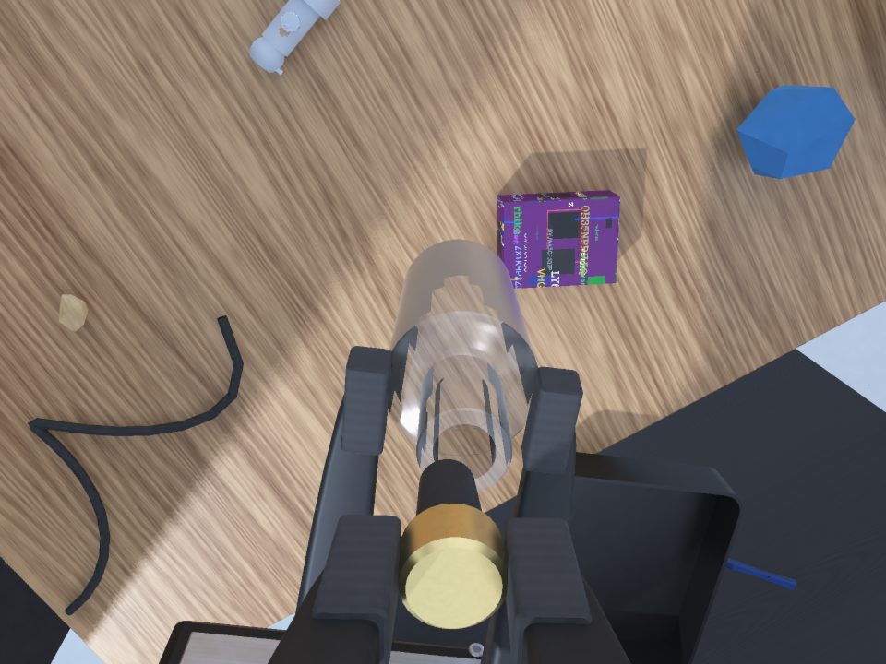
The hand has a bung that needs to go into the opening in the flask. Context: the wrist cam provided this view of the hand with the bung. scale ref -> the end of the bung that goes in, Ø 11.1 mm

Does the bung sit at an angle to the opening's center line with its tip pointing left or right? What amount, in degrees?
left, 2.2 degrees
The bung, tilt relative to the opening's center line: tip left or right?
left
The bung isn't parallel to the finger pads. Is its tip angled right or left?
left
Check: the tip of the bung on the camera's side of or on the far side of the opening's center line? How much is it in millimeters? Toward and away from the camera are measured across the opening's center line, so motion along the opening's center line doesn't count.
0 mm
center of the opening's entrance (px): [464, 452]
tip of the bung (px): [446, 483]
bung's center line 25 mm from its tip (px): [453, 575]
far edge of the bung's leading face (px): [447, 507]
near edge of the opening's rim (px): [464, 424]
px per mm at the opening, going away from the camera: 4.8
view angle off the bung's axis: 31.0 degrees
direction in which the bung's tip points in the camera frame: [-0.04, -0.33, 0.94]
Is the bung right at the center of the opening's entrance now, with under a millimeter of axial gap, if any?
no
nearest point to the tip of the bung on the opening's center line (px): [465, 481]
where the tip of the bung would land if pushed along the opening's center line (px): [447, 454]
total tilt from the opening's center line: 2.2 degrees
